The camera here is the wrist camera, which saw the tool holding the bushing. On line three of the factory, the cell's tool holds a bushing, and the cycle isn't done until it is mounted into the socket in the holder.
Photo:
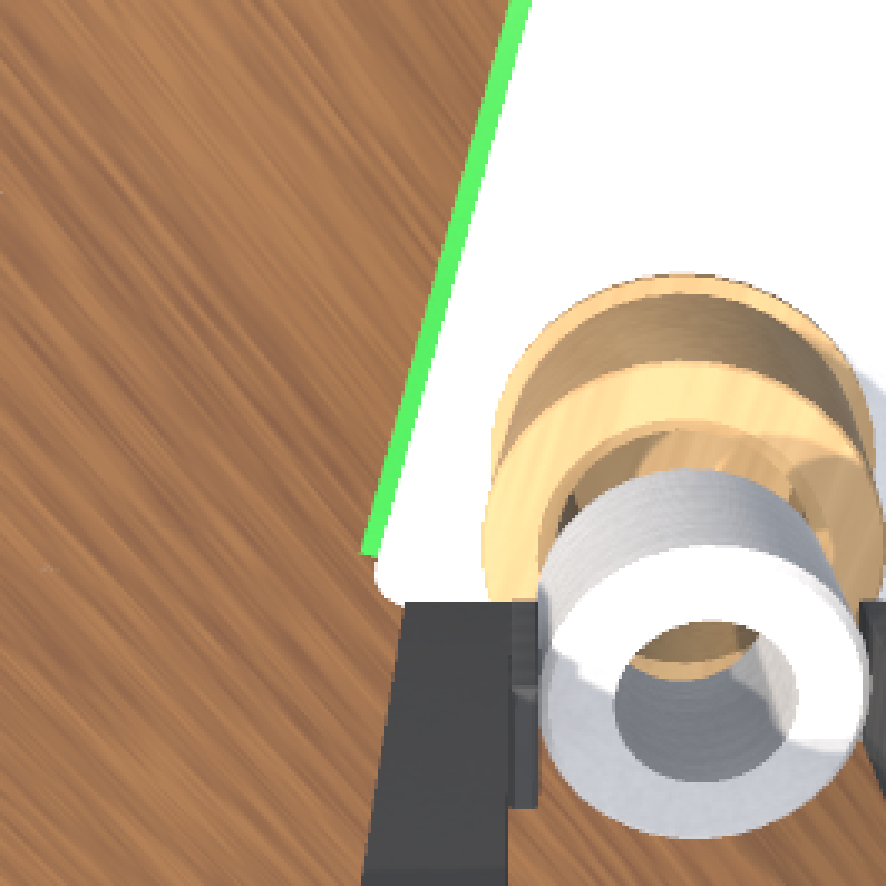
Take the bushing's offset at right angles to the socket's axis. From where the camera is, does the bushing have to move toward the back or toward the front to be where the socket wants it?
back
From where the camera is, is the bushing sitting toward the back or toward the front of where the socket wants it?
front
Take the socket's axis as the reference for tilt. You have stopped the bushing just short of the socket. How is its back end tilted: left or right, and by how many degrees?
Right, 5°
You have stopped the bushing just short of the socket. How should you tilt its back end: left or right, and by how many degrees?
Left, 5°
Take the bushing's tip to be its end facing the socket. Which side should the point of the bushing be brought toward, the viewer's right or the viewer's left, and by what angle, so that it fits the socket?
The viewer's right, 5°
